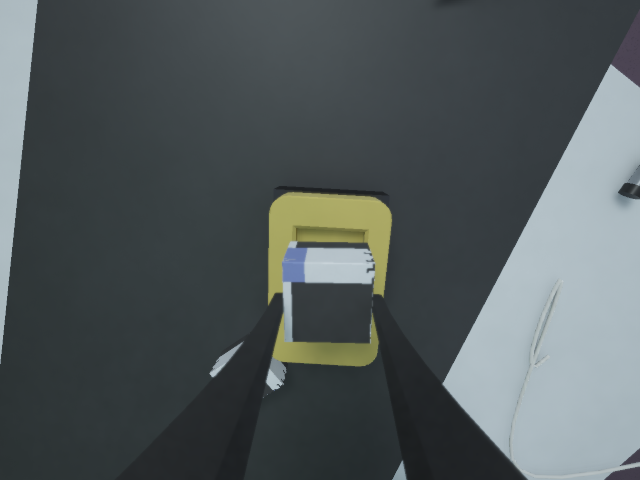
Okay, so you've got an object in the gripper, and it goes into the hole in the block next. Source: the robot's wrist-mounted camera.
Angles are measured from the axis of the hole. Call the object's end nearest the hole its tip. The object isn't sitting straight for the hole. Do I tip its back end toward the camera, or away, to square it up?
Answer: Toward

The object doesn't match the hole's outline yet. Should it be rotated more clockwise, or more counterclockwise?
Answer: It should be rotated more clockwise.

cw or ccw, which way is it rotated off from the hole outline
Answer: ccw

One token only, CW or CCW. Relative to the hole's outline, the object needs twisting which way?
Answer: CW
